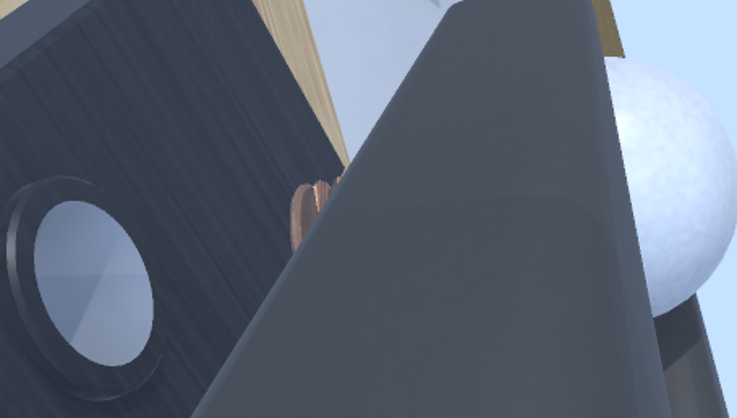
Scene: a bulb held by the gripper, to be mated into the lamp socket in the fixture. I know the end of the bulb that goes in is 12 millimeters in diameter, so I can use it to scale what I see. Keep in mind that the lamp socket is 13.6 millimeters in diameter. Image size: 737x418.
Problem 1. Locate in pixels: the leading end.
x=312, y=249
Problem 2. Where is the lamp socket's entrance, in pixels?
x=97, y=282
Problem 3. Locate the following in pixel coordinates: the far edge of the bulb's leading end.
x=330, y=241
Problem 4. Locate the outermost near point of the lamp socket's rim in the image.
x=42, y=300
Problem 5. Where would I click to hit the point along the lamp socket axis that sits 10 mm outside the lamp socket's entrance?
x=204, y=243
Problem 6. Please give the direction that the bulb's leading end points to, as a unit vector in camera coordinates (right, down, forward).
[-0.98, 0.20, 0.10]
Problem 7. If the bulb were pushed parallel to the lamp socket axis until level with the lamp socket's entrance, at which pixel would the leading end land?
x=196, y=290
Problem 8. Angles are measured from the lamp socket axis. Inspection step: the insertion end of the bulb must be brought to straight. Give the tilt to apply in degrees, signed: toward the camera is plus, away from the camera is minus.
-8°
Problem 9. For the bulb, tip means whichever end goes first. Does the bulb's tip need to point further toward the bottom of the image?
Yes
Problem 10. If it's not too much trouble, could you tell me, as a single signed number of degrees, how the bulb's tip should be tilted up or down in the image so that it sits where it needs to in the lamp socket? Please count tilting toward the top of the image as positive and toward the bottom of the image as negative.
-8°
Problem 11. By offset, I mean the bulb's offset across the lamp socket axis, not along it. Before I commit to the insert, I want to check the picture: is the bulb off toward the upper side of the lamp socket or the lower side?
It's off toward the lower side in the picture.
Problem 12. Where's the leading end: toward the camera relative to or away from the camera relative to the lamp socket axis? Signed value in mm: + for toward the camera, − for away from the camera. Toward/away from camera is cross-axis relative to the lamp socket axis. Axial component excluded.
-13
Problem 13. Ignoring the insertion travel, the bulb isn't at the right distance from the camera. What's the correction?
Bring it closer to the camera.
